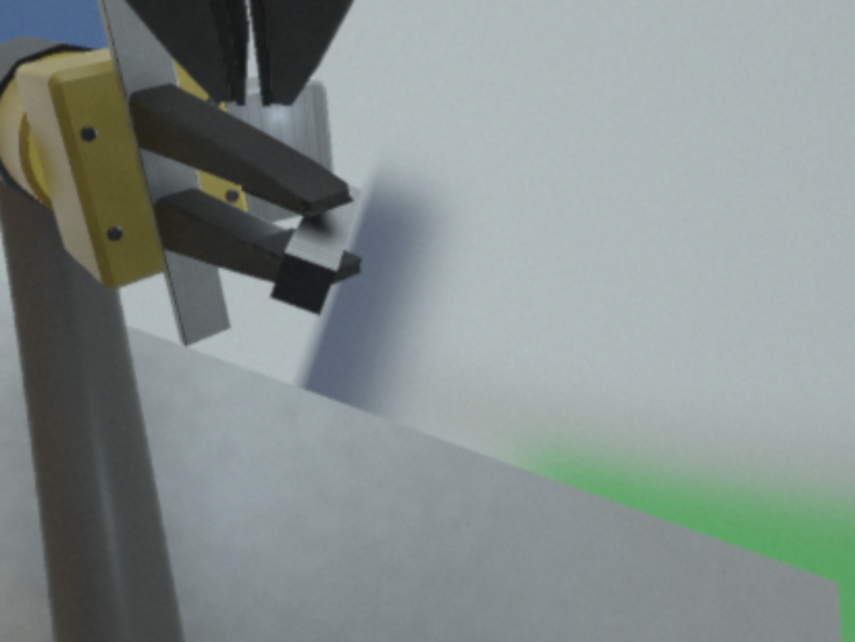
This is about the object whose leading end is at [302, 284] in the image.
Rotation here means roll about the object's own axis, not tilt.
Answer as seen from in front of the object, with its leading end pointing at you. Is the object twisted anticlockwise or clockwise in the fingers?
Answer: Clockwise
